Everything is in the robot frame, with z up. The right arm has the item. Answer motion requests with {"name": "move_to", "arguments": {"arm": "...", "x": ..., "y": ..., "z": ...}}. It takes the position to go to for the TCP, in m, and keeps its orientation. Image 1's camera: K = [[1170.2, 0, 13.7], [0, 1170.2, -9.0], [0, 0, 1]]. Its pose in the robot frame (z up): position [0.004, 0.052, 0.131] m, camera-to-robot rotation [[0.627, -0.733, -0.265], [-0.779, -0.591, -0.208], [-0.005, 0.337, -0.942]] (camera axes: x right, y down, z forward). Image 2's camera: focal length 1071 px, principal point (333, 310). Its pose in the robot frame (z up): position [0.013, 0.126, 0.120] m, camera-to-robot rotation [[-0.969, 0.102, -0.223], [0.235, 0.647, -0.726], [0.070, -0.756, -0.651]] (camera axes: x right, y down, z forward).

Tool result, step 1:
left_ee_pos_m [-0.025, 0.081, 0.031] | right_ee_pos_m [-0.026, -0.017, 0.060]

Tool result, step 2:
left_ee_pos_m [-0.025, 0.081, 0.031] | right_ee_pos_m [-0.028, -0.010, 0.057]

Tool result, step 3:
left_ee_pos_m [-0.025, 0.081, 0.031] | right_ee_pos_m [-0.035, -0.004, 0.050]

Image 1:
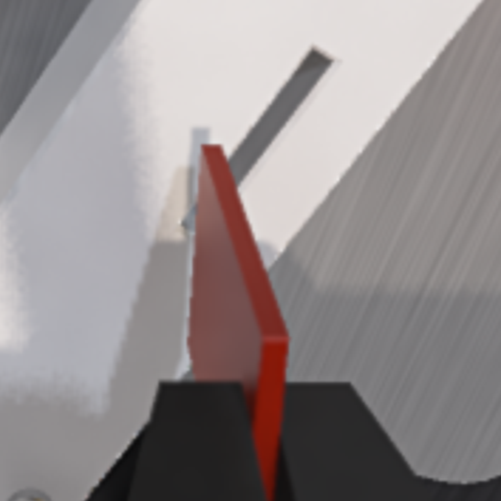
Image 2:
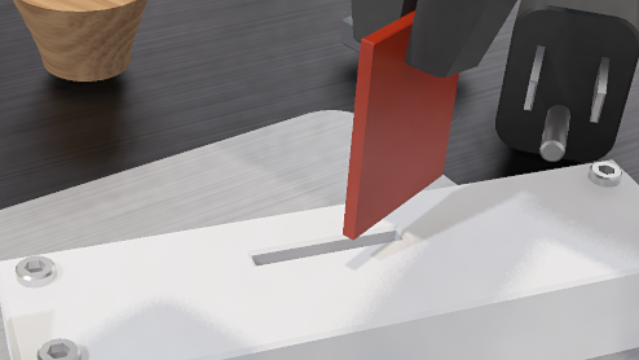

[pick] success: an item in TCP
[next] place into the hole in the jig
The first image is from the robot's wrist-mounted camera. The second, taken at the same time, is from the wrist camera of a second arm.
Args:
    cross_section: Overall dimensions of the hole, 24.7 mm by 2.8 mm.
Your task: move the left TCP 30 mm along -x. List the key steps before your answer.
Now at [-0.025, 0.081, 0.031]
Move by [-0.030, 0.000, 0.000]
x: -0.025 - 0.030 = -0.055
y: 0.081 + 0.000 = 0.081
z: 0.031 + 0.000 = 0.031
Answer: {"name": "move_to", "arguments": {"arm": "left", "x": -0.055, "y": 0.081, "z": 0.031}}
